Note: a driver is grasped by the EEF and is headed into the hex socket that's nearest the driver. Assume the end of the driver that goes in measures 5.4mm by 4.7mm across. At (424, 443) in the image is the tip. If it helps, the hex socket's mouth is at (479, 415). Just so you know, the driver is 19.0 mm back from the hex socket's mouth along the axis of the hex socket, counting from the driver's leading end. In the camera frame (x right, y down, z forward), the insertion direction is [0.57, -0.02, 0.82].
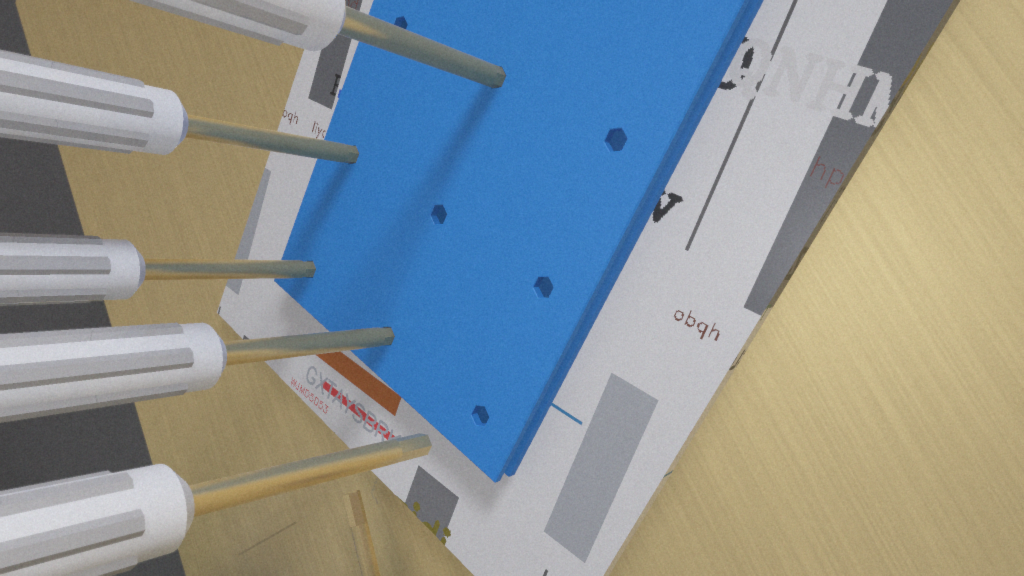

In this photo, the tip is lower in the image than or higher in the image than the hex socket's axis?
Lower

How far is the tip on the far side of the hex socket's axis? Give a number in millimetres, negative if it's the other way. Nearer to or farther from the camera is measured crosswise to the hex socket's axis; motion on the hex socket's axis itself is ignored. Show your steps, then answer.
Tip at (424, 443), hex socket at (479, 415)
Gap along the axis ≈ 19.0 mm
Pushed straight in, it lands at (474, 428)
Its miss has a component of 8.9 px to the far side
Scale that way ≈ 3.03 px/mm
Offset = 8.9 / 3.03 = 2.9 mm
So: +2.9

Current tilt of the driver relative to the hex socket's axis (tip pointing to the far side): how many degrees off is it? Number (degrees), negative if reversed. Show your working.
Tip at (424, 443)
50 mm back along its center line: (231, 491)
If it were straight, that would be at (236, 500)
The difference has a component of 3.3 px to the far side
At about 3.28 px/mm, that's 3.3 / 3.28 = 1.0 mm
Its tail end leans asin(1.0 / 50) = 1° that way, so its tip points to the near side
So: -1

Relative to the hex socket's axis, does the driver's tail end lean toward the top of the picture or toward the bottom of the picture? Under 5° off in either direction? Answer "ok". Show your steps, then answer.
Tip at (424, 443)
50 mm back along its center line: (231, 491)
If it were straight, that would be at (236, 500)
The difference has a component of 10.0 px toward the top of the picture
At about 5.69 px/mm, that's 10.0 / 5.69 = 1.8 mm
Its tail end leans asin(1.8 / 50) = 2° that way, so its tip points toward the bottom of the picture
So: ok
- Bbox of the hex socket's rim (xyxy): [471, 405, 488, 426]
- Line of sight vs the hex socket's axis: 39°
